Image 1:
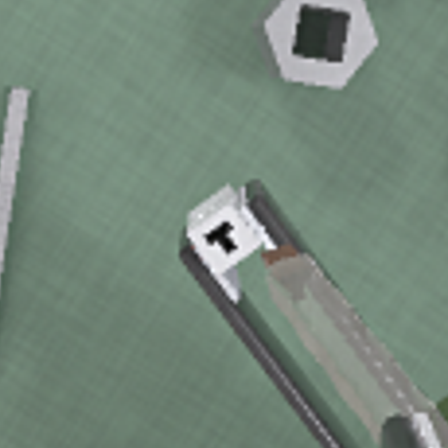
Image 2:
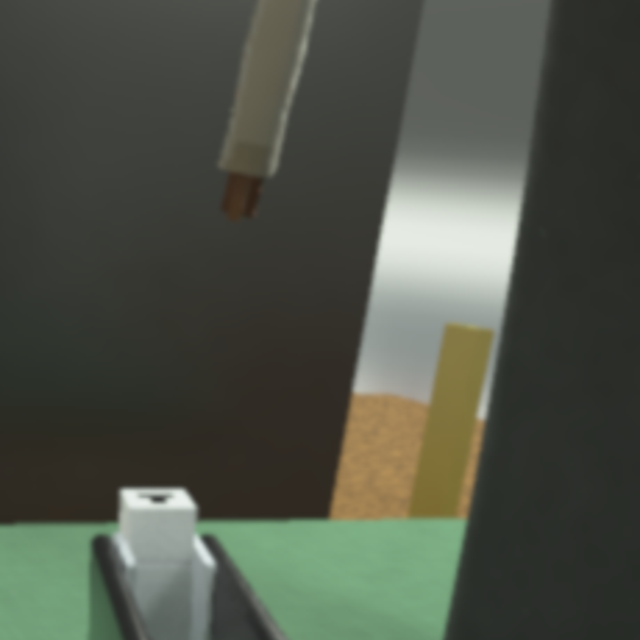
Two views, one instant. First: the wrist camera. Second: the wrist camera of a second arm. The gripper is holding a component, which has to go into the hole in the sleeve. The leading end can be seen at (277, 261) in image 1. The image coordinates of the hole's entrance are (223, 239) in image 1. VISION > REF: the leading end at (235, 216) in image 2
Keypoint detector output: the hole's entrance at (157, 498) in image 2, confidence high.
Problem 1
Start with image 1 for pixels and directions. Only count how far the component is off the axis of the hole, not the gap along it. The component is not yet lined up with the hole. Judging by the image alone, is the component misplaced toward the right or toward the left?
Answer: Toward the right
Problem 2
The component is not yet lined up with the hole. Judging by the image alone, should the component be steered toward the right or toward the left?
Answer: Toward the left
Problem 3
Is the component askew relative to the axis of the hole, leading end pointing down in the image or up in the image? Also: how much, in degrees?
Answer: 10 degrees up
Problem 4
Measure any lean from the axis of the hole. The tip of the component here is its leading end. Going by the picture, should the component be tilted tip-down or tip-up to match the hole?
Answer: tip-down
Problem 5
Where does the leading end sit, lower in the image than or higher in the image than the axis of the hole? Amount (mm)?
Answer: 5.8 mm higher
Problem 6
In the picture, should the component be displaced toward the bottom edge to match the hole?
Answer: Yes
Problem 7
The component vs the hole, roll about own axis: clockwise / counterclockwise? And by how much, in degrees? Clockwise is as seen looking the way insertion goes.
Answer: Hard to tell from this view: somewhere between 38 degrees clockwise and 2 degrees clockwise. I'd look again from closer, or from another side.
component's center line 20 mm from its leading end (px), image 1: (317, 312)
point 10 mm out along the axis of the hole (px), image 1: (223, 250)
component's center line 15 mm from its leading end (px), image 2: (258, 117)
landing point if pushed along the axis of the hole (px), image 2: (223, 499)
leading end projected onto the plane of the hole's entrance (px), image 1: (268, 210)
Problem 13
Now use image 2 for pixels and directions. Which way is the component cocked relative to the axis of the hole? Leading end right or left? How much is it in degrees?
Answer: 10 degrees left
